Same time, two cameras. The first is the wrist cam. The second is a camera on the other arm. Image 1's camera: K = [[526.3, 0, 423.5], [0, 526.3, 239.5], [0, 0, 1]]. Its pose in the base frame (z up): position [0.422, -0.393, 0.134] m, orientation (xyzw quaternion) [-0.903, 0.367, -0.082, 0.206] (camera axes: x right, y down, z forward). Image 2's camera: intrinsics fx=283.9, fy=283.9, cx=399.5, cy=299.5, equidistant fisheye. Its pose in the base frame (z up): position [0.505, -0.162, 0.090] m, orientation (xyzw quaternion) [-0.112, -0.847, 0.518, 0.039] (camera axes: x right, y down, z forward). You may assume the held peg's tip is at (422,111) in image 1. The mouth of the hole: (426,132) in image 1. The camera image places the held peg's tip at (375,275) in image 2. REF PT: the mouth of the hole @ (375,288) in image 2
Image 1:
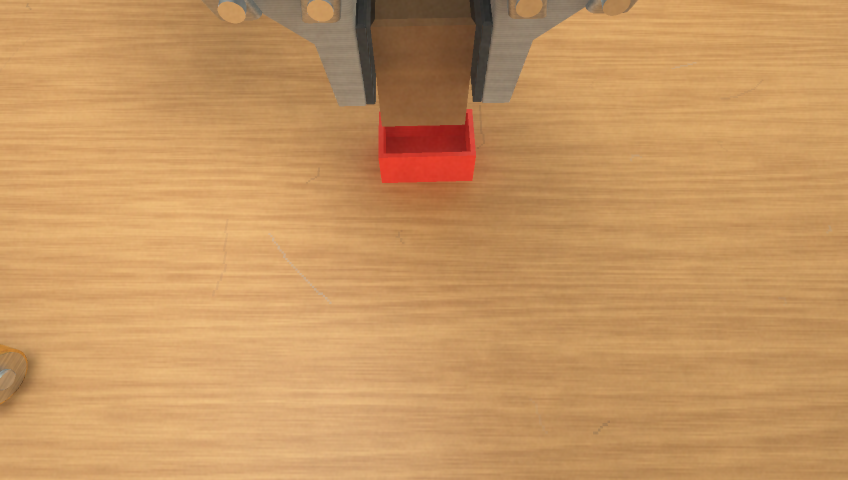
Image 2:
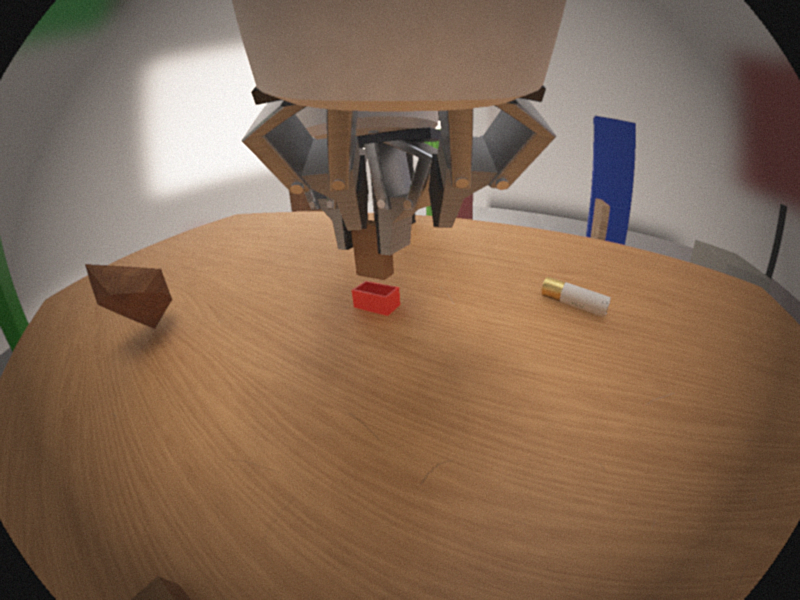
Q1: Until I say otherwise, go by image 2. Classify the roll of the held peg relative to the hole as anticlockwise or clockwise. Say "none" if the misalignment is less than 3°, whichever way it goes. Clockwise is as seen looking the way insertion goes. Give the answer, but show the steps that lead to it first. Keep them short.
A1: Across its tip, its midline runs from (362,273) to (388,277)
Matched to the hole, that would run from (362,273) to (388,277)
So it's rolled about 0°
Answer: none
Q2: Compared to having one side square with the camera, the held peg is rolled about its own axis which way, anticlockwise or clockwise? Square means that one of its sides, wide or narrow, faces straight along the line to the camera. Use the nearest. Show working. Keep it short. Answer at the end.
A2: Across its tip, its midline runs from (362,273) to (388,277)
Square to the camera, that would run from (359,276) to (390,273)
So it's rolled about 36° clockwise
Answer: Clockwise
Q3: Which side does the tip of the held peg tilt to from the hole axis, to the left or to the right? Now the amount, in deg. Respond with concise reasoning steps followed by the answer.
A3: Tip at (375,275)
30 mm back along its center line: (371,229)
If it were straight, that would be at (371,229)
The difference has a component of 0.1 px to the left
At about 1.68 px/mm, that's 0.1 / 1.68 = 0.1 mm
Its top leans asin(0.1 / 30) = 0° that way
Answer: 0°
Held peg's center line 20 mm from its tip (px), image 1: (422,55)
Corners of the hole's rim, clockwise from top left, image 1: (383,115), (467,112), (470,151), (383,153)
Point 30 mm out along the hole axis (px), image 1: (426,52)
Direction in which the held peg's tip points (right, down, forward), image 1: [0.00, 0.43, 0.90]
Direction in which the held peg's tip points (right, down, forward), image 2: [0.05, 0.89, 0.46]
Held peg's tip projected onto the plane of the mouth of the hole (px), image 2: (376,288)
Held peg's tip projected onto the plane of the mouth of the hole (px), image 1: (423,133)
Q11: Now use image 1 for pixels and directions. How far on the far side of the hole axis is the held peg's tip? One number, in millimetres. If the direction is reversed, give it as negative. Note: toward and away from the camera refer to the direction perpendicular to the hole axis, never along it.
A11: -0.1
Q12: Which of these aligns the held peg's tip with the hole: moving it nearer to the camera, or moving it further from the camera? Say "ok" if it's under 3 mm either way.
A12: ok
